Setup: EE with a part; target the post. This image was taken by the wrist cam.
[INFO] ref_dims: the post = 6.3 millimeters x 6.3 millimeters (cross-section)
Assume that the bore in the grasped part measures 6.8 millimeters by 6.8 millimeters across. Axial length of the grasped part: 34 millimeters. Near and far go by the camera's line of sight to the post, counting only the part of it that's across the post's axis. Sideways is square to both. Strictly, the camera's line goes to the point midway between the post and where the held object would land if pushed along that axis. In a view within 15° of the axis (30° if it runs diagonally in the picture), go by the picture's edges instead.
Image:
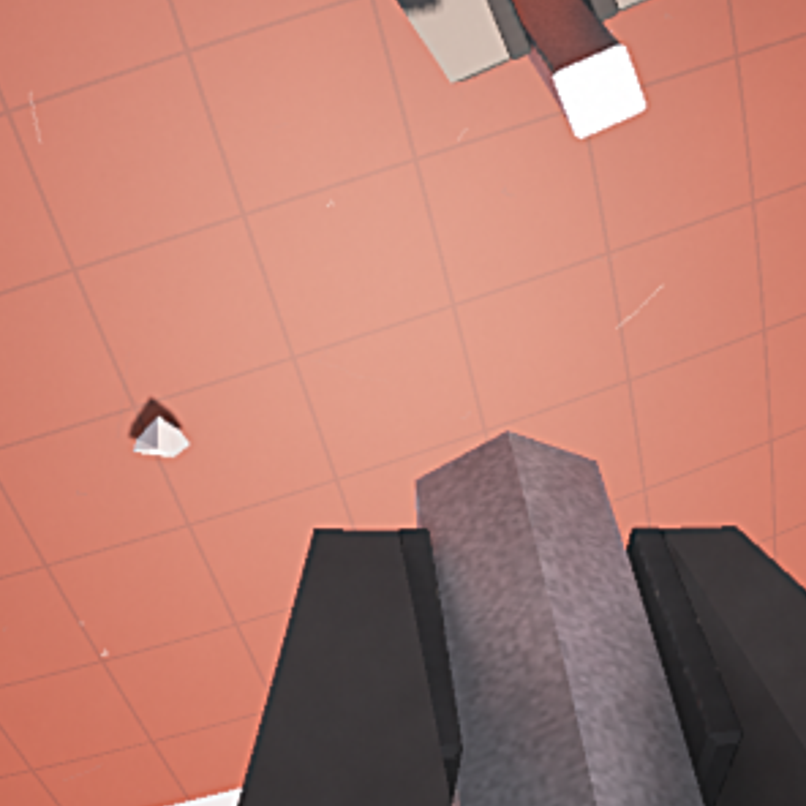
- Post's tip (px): [600, 91]
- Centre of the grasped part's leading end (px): [505, 506]
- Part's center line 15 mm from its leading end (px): [538, 658]
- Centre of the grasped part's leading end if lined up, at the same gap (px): [692, 223]
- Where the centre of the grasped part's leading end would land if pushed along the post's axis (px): [457, 339]
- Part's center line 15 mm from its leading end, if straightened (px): [546, 655]
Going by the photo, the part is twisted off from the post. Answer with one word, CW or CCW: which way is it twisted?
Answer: CW
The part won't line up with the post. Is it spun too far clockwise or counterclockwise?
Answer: It's spun 20° too far clockwise.
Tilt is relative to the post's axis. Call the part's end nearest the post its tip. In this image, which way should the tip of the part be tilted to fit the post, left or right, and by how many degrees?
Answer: Left, 2 degrees
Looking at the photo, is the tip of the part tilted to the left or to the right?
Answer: To the right.
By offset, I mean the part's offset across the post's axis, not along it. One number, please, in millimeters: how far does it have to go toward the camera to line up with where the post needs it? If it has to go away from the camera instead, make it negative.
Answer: +17 mm
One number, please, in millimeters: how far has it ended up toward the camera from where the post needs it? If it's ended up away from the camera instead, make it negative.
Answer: -17 mm
